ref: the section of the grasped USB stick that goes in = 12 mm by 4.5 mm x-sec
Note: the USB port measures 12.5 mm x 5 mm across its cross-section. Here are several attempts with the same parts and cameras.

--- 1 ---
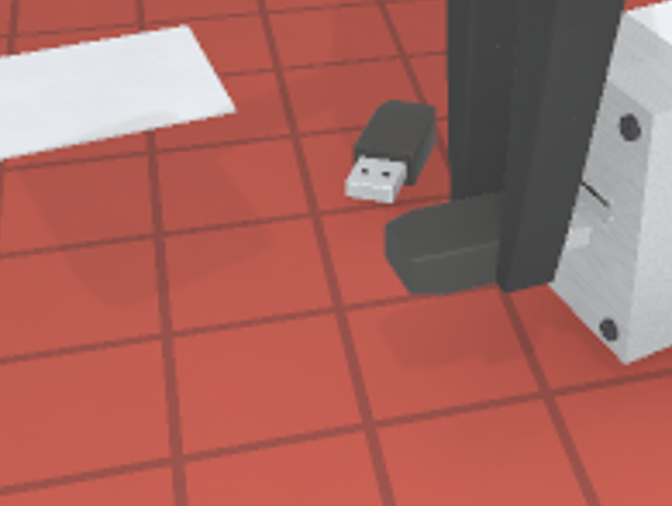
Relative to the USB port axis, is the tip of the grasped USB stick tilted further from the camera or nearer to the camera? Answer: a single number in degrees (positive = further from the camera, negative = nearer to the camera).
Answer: -1
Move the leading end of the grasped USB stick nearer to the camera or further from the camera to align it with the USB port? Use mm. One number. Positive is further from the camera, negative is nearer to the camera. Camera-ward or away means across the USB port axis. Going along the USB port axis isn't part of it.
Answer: -2.6
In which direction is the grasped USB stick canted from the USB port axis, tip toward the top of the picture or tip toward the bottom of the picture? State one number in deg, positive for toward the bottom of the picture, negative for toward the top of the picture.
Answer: 6
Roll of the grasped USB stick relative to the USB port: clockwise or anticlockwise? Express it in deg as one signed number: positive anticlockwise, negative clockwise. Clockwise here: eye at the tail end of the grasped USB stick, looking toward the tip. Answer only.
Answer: 0
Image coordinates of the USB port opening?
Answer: (590, 197)
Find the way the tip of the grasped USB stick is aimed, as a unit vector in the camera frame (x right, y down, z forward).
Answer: [0.88, -0.20, 0.42]

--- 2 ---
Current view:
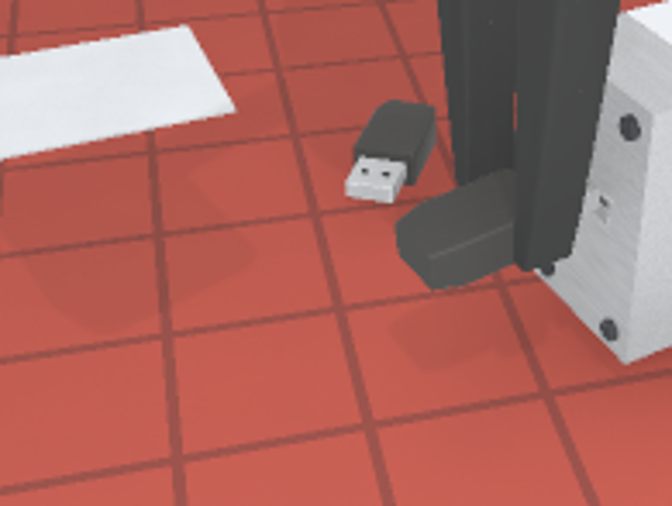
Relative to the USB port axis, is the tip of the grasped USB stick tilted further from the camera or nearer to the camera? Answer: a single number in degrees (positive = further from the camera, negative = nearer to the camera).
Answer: -1
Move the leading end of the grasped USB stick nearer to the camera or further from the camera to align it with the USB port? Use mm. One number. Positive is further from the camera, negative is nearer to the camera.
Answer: 1.7
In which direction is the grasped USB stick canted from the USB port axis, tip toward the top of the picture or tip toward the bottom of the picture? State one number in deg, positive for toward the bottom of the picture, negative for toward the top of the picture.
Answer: -5
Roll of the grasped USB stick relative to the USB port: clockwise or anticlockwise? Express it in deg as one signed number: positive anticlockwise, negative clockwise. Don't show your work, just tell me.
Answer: 1
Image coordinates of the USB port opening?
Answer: (590, 197)
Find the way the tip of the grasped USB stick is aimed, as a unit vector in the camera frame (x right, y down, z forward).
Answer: [0.83, -0.37, 0.42]
